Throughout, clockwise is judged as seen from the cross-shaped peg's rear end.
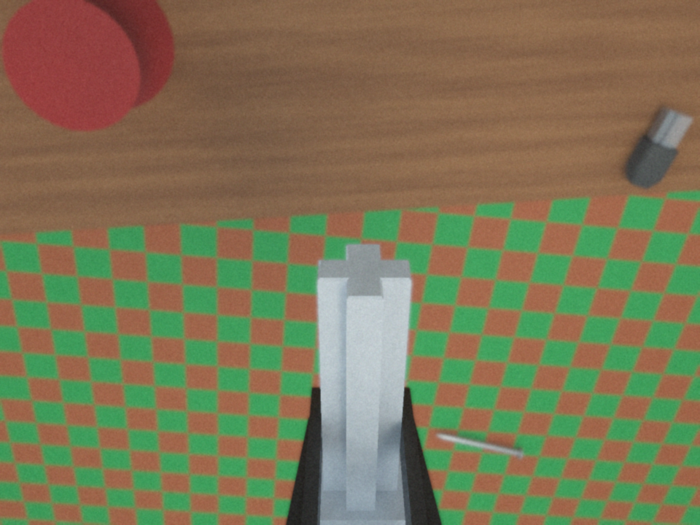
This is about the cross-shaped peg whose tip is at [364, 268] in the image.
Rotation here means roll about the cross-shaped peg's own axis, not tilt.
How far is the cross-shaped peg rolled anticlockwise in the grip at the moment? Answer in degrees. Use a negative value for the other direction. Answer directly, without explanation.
0.0
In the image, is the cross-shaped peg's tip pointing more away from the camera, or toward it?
toward
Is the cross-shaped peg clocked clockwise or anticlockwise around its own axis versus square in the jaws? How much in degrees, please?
0.0°
